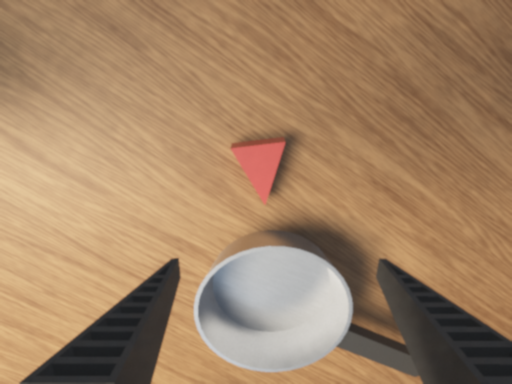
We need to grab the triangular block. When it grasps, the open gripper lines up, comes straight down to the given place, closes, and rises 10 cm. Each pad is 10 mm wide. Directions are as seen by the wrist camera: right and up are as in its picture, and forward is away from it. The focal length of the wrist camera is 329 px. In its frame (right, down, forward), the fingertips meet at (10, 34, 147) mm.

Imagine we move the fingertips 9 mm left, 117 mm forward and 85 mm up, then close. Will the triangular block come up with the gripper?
No.

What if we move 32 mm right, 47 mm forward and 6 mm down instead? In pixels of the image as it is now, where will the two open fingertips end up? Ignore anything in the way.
(252, 259) and (402, 259)

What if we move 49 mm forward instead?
(198, 248) and (347, 249)

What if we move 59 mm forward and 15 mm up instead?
(201, 221) and (342, 221)

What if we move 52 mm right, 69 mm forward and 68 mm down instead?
(283, 347) and (418, 347)

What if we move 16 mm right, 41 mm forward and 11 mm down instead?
(224, 270) and (378, 270)

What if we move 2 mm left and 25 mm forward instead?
(186, 256) and (355, 257)

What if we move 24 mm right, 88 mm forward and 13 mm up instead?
(241, 220) and (365, 220)
